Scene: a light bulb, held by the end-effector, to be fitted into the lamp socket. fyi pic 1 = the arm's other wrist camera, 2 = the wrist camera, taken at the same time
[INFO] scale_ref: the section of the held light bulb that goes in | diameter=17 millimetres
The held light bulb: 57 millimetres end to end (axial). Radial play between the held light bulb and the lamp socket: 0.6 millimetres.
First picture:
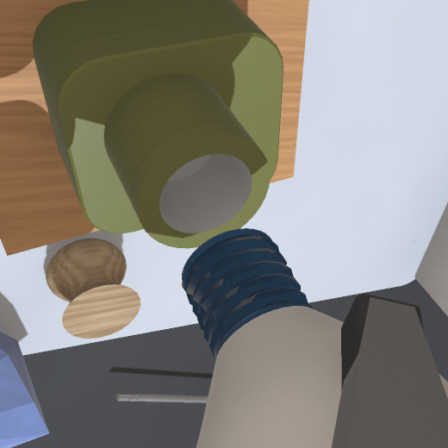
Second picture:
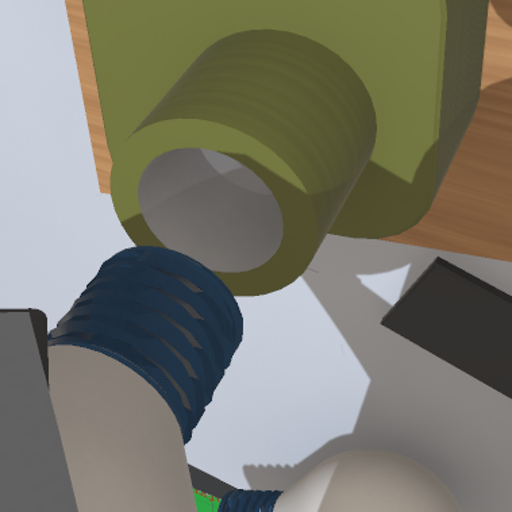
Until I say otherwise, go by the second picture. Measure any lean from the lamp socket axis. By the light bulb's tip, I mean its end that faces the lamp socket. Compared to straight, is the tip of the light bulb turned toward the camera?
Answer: No

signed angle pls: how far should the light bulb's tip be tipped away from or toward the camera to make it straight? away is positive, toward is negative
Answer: -3°

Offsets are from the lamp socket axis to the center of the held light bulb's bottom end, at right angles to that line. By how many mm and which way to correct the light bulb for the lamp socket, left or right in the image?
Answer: 2.5 mm left

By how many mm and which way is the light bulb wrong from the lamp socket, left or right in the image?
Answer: 2.5 mm right

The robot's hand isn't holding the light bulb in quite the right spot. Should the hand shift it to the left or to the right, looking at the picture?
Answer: It should shift it to the left.

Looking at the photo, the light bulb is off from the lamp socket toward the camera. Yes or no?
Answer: Yes
